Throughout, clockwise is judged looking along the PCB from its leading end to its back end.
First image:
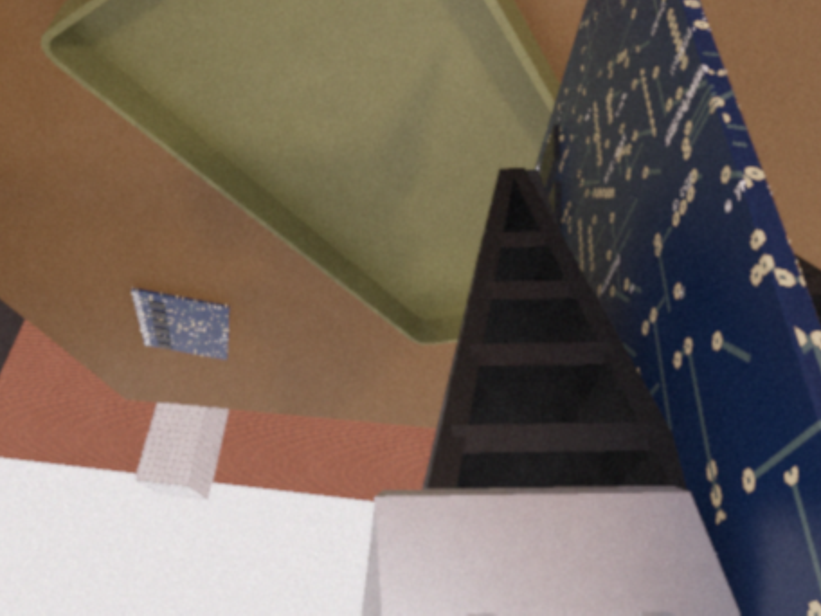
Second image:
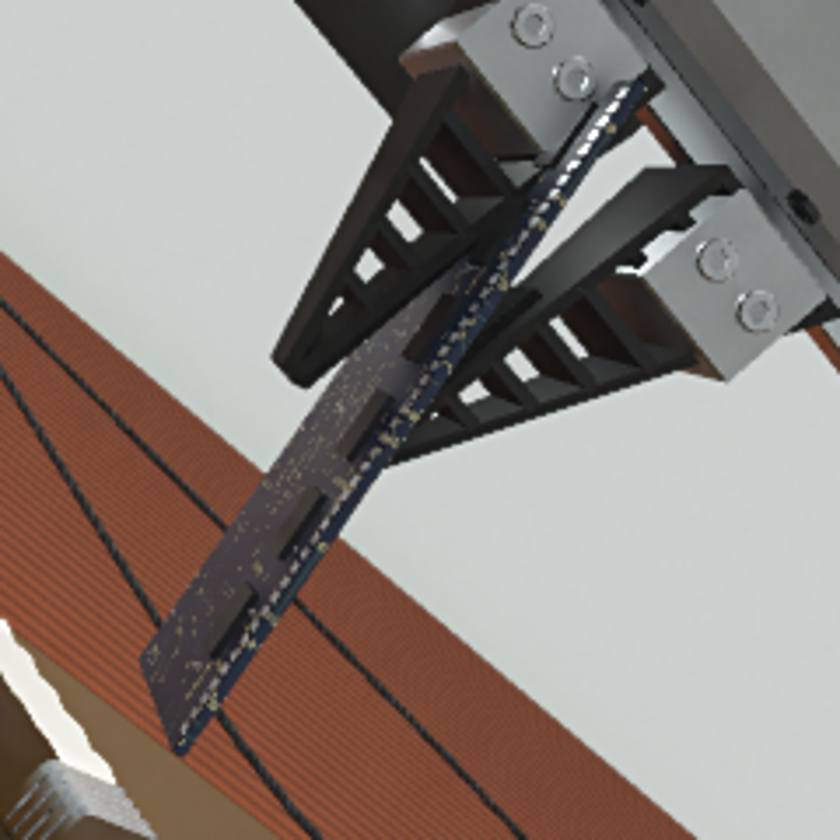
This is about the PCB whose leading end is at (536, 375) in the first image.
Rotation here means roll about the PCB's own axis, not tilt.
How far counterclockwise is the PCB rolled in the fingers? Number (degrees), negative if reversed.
15.1

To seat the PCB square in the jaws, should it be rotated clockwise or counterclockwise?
Clockwise
